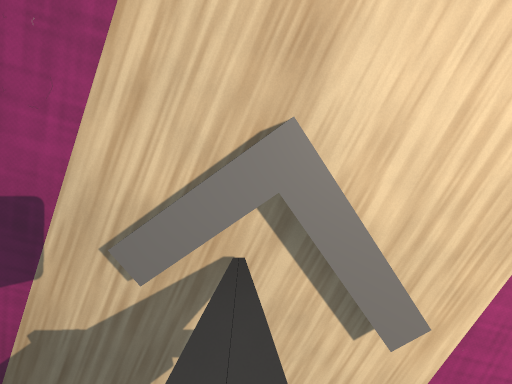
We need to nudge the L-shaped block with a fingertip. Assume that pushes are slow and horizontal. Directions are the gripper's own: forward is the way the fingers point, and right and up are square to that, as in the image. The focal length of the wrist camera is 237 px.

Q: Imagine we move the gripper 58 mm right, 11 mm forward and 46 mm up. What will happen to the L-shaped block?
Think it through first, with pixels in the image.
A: The push goes from (239, 261) to (349, 177).
In the image, it goes mostly right.
The center of mass is at (285, 231).
The push's line passes through the center of mass.
Pushing right, through the center of mass, slides it with almost no turn.
Answer: It slides along with almost no turn.

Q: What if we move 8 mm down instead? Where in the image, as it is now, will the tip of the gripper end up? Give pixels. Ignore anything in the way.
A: (239, 272)
